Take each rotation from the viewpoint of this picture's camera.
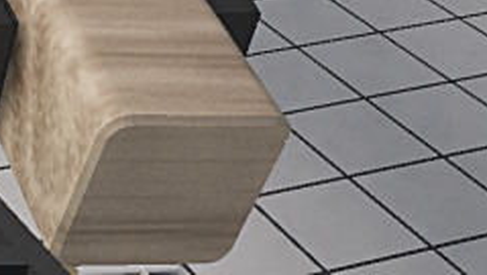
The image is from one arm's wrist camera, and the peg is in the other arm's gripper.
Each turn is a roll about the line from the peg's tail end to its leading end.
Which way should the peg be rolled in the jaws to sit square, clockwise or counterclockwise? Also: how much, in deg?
counterclockwise, 5°
